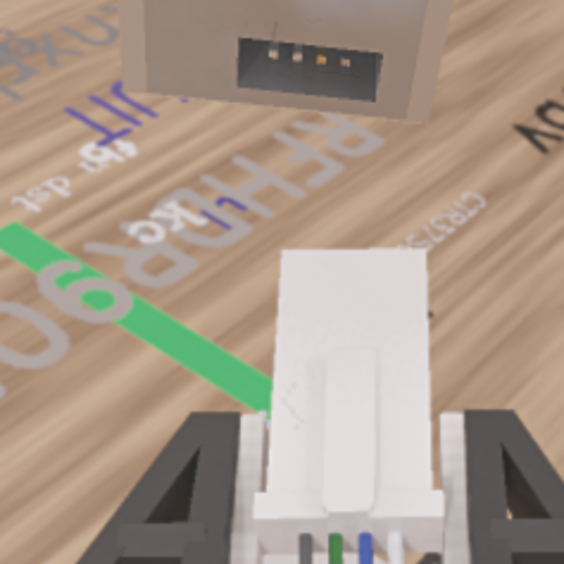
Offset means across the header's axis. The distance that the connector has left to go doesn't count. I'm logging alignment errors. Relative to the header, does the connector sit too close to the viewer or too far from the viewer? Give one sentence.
It sits too far from the viewer.

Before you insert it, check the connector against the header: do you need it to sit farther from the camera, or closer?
Closer

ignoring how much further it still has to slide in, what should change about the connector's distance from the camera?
make it closer

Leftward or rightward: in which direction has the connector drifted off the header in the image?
Rightward

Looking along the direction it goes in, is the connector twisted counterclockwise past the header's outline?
Yes.
